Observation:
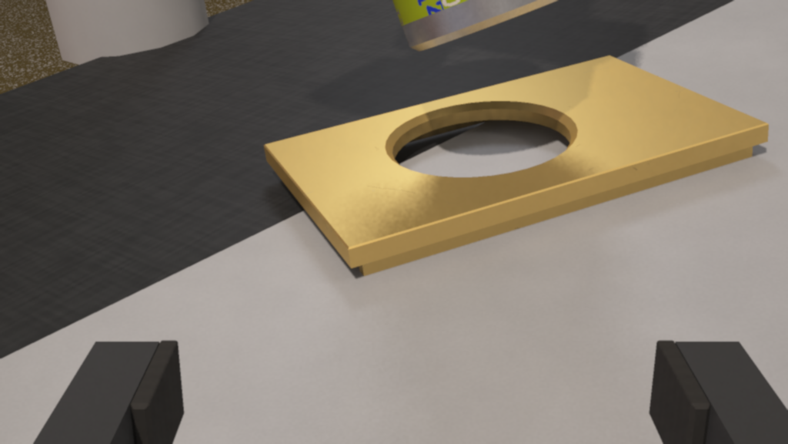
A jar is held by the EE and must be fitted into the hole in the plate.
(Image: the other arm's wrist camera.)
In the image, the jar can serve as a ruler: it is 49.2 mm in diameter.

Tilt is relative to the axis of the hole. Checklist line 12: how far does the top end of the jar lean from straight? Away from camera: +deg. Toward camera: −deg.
15.0°
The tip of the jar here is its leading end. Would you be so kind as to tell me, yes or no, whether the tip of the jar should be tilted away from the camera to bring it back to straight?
Yes
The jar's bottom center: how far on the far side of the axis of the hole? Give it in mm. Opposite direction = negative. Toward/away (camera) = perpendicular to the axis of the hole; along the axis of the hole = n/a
3
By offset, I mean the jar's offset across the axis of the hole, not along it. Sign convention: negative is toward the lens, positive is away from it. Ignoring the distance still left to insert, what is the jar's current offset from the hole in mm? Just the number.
3
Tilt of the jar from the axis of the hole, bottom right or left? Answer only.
right
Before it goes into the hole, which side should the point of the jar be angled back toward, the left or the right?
It should be angled back toward the left.
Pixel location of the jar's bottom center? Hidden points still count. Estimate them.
(492, 23)
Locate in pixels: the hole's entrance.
(480, 135)
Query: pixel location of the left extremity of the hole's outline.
(391, 143)
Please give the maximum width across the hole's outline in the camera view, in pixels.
179 px
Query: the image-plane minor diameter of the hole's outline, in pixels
69 px
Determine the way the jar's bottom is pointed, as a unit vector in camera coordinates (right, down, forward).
[0.35, 0.92, 0.18]
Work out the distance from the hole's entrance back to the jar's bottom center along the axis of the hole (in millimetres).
33 mm
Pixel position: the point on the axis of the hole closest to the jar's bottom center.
(471, 28)
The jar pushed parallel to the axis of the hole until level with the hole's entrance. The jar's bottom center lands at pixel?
(500, 130)
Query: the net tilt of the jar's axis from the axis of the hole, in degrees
20.9°
